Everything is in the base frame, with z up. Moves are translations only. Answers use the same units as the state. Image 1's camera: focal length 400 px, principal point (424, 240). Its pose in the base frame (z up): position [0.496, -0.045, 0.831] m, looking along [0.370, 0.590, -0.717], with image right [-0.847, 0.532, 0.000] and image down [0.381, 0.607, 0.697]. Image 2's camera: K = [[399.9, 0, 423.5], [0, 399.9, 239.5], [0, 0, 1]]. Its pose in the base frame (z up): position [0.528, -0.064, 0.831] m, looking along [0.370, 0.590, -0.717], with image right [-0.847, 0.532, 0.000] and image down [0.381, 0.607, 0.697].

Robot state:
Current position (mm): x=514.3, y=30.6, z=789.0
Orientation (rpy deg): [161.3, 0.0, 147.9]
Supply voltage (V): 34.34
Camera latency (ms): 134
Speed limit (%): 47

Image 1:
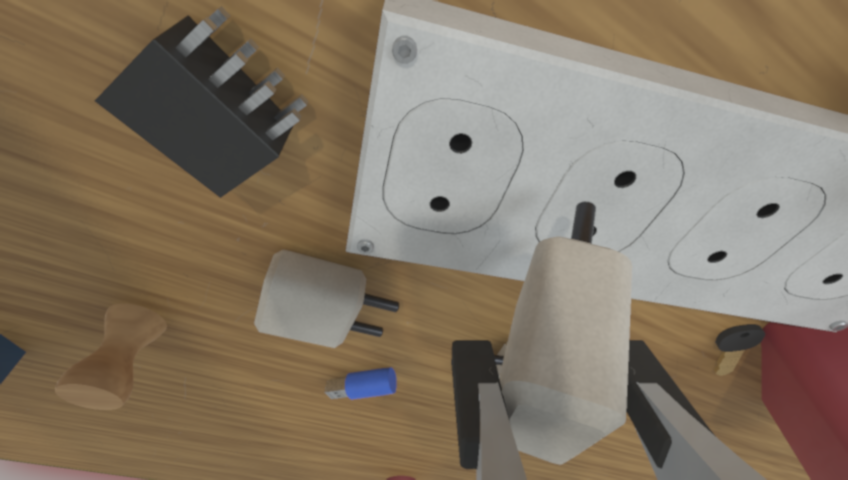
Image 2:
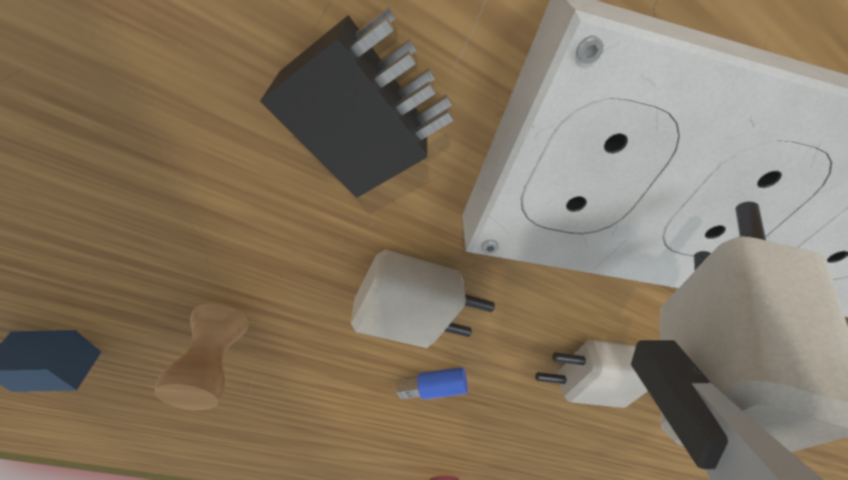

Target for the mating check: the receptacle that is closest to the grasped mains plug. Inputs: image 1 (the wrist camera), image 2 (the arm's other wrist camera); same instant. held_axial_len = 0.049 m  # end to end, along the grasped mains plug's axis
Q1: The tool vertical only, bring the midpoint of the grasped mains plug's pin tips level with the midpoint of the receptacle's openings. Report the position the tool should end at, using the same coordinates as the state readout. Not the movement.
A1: x=514.3, y=30.6, z=777.4
